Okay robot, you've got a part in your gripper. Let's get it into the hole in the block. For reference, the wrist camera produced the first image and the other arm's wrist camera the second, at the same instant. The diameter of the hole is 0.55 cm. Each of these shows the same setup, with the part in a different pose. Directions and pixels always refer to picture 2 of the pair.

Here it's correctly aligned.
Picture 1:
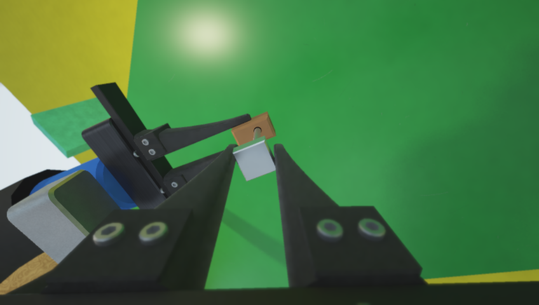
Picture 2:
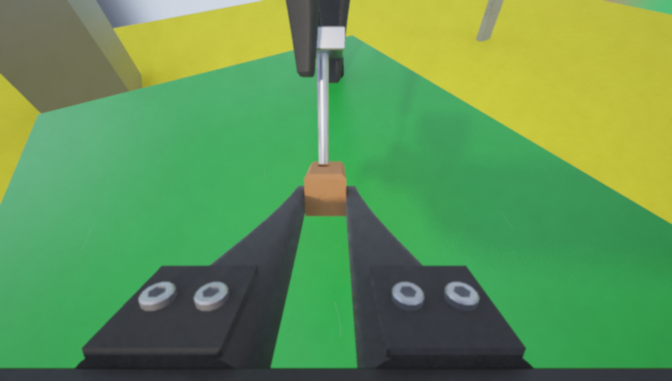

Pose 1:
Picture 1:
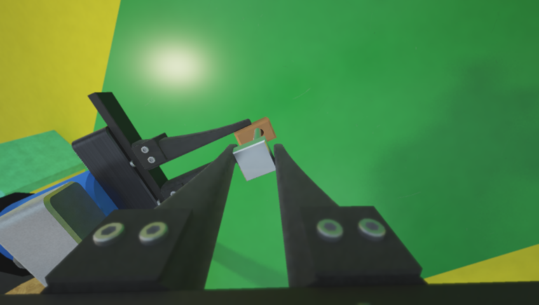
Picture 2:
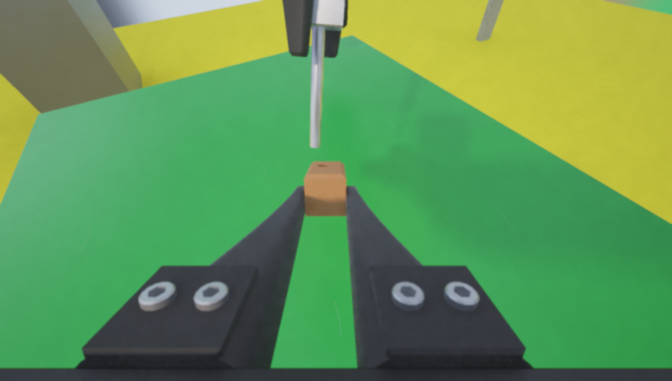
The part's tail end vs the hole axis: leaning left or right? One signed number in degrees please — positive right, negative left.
3.0
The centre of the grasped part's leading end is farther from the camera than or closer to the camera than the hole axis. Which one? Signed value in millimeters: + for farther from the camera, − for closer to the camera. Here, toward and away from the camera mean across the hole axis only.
-1.2
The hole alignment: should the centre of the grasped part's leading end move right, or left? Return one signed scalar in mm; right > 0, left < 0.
3.5
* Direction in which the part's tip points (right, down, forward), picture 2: [-0.06, 0.88, 0.46]

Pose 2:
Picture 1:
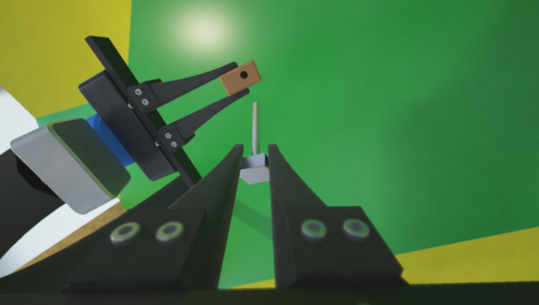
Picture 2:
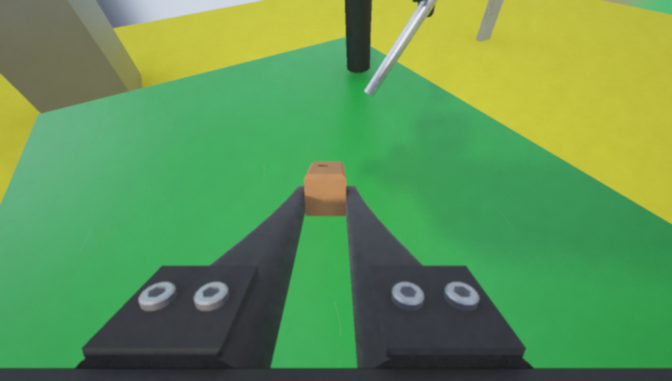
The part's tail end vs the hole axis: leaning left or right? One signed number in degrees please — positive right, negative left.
32.0
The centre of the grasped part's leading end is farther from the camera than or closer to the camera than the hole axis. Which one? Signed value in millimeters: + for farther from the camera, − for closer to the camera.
2.5
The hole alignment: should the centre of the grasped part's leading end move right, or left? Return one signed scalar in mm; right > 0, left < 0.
-18.0
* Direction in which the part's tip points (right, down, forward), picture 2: [-0.52, 0.72, 0.46]

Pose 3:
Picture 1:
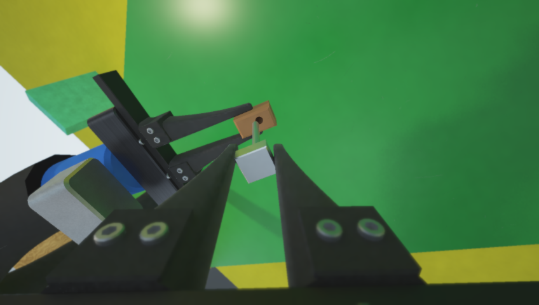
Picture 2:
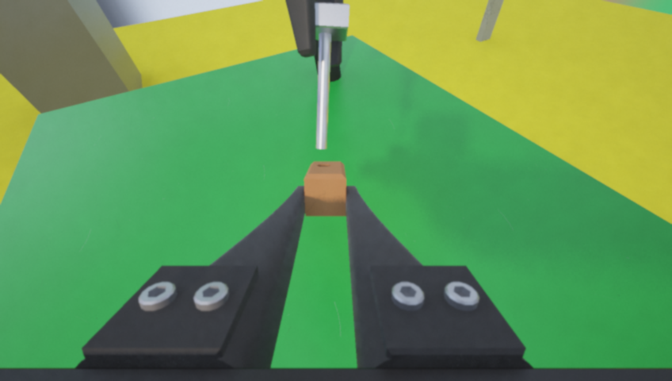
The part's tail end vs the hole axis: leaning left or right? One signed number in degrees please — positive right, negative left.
2.9
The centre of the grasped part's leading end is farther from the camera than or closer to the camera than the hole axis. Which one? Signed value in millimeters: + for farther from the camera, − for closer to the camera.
-2.1
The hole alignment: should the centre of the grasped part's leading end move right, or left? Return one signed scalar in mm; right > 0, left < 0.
0.9
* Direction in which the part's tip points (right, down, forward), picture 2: [-0.05, 0.96, 0.26]

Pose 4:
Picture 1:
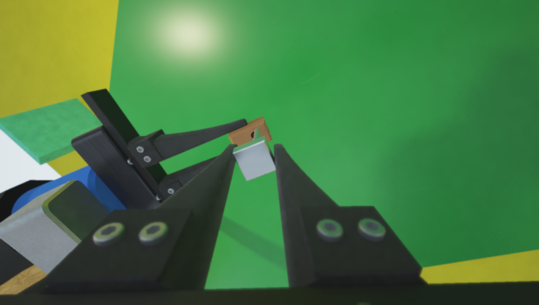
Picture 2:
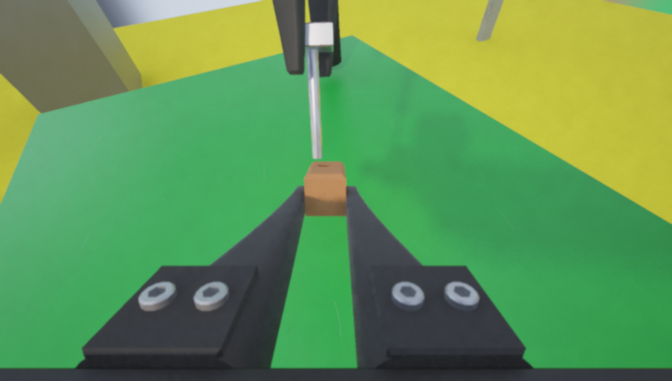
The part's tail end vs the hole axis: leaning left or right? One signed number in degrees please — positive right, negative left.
-1.8
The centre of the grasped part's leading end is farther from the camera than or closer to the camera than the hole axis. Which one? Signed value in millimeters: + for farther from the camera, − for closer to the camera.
3.4
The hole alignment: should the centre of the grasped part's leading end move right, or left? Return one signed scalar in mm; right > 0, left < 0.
2.6
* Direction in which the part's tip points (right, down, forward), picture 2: [0.03, 0.94, 0.35]
